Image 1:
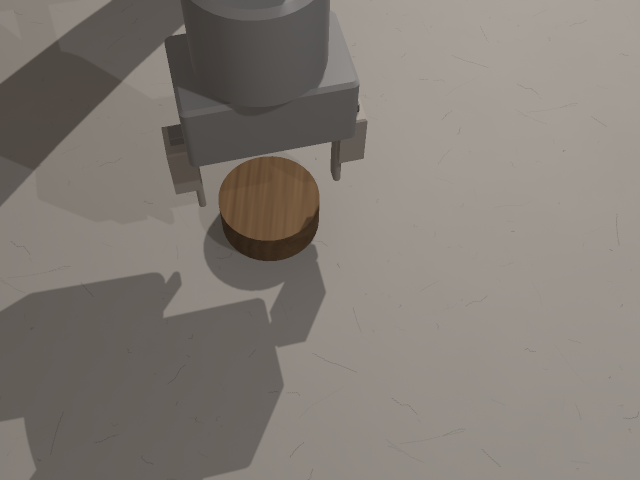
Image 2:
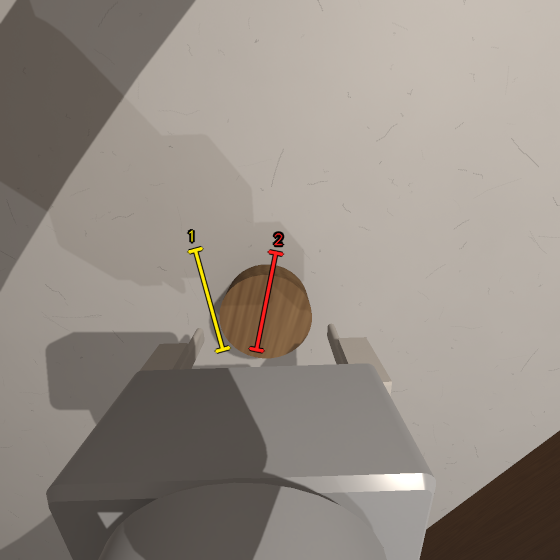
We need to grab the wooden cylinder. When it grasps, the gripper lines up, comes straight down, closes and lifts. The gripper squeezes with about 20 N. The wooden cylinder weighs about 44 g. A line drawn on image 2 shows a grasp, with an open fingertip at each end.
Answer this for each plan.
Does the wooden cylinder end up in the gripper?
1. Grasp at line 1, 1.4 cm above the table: No.
